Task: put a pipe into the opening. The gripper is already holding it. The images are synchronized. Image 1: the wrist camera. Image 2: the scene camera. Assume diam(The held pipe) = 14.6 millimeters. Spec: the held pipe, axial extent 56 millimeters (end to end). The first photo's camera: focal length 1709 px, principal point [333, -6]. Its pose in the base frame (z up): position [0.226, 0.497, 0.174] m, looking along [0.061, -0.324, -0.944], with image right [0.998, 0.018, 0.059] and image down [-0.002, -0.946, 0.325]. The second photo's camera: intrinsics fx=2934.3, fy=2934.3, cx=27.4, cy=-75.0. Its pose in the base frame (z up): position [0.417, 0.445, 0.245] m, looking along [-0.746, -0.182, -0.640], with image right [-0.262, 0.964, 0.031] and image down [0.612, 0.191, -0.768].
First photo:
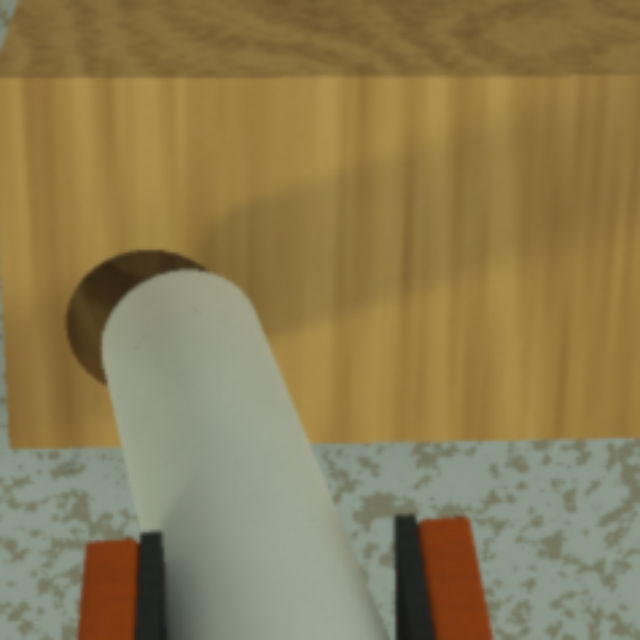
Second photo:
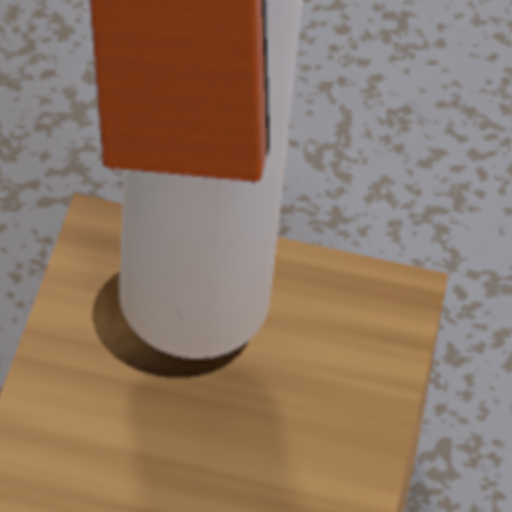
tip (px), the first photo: [181, 342]
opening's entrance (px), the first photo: [149, 324]
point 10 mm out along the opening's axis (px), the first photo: [145, 380]
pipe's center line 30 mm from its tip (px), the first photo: [243, 537]
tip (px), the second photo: [194, 293]
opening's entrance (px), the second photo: [172, 317]
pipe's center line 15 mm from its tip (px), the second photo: [201, 205]
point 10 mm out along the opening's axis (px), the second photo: [179, 247]
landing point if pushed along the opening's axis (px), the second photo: [189, 346]
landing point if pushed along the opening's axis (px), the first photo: [183, 301]
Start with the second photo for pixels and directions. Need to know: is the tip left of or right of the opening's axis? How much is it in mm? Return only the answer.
right, 1.9 mm
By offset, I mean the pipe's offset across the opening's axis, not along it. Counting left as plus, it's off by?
-1.9 mm
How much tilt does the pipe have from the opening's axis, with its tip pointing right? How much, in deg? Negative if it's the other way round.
0.9
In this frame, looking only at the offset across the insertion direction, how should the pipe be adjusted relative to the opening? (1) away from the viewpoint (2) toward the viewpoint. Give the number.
1
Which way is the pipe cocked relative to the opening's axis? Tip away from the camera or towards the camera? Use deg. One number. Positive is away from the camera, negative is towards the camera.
10.4
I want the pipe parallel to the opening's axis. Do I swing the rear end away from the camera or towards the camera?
away
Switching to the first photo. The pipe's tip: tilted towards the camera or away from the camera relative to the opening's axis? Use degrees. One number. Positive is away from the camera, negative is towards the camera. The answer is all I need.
1.5
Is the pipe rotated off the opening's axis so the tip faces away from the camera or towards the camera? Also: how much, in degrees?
away, 1.5°
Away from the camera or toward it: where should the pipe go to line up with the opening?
Away from it
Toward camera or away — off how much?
2.7 mm toward the camera.
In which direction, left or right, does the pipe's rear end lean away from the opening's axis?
right
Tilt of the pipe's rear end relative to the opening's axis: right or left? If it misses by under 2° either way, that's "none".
right
